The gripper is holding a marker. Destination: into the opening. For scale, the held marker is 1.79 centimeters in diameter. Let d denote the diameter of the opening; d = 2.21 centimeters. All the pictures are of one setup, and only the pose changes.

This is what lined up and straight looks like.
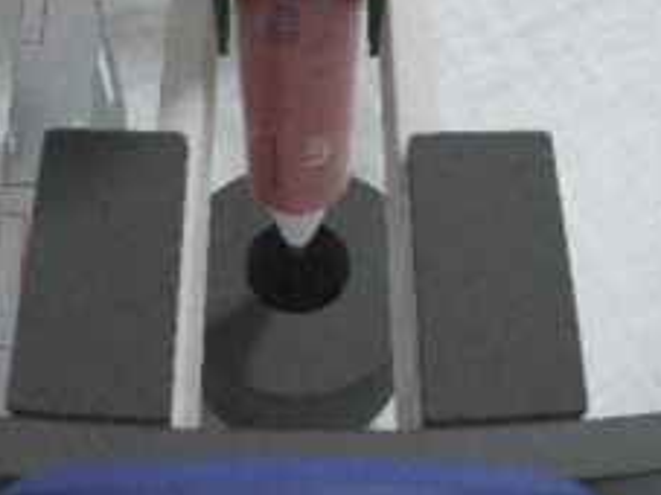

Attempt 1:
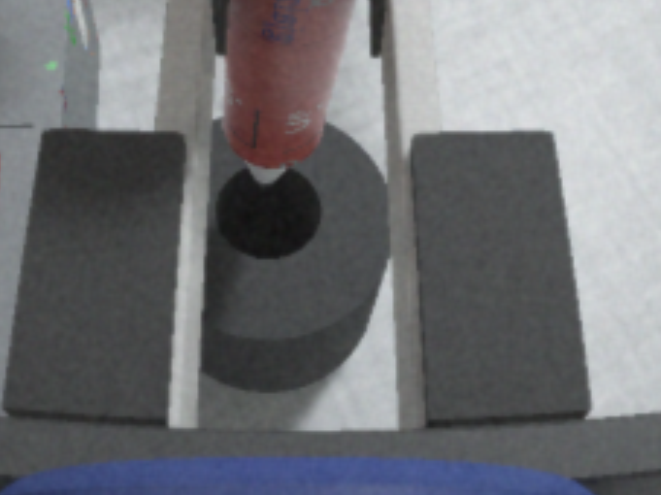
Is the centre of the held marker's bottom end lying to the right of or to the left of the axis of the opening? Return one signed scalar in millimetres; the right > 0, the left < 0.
-1

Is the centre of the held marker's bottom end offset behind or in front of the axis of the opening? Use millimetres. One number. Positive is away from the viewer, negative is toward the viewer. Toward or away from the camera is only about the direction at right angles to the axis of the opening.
+5
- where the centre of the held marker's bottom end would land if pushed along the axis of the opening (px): [263, 189]

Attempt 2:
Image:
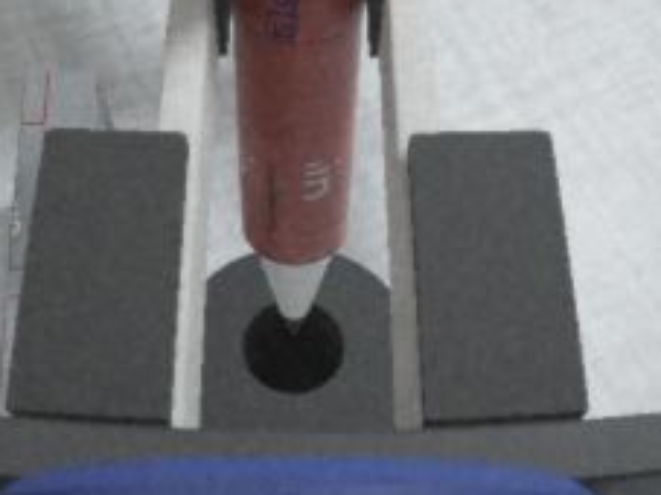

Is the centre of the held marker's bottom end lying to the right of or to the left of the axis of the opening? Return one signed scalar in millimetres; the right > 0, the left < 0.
0

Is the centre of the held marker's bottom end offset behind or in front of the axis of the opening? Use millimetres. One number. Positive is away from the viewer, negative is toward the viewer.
-6
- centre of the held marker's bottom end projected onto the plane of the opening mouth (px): [294, 372]

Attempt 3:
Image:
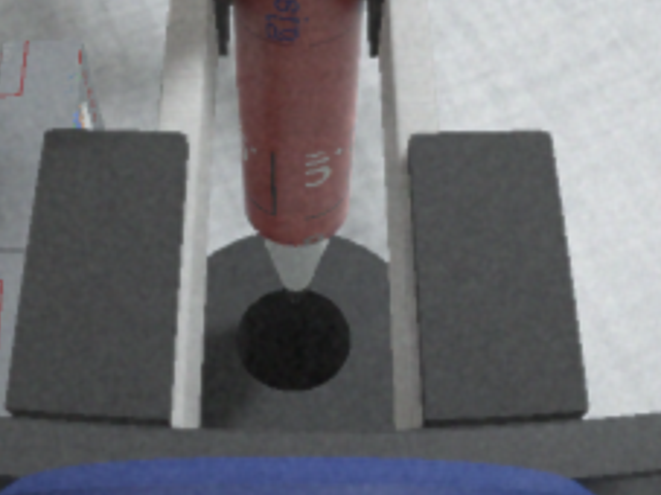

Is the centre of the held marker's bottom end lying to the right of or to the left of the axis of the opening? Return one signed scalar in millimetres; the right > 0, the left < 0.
0

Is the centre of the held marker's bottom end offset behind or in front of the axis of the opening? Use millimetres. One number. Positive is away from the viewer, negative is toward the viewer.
+8
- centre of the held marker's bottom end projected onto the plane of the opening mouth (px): [295, 302]

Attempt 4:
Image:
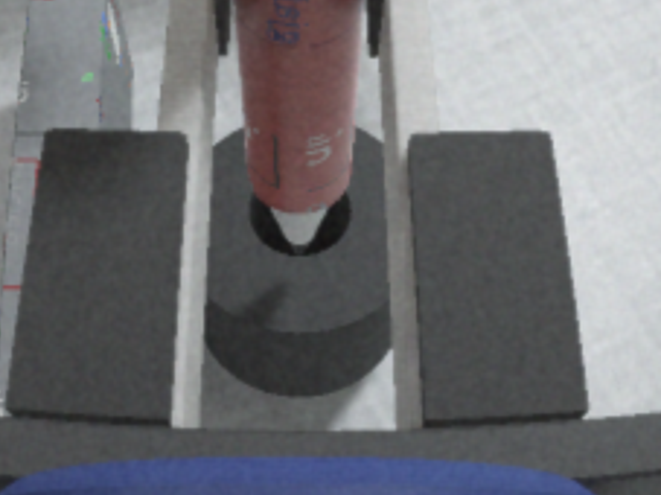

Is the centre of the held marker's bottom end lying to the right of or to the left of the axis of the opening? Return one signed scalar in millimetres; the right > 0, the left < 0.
0

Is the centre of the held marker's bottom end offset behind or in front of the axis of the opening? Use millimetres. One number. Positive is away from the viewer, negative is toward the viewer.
-13
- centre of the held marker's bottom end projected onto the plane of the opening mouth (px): [299, 266]
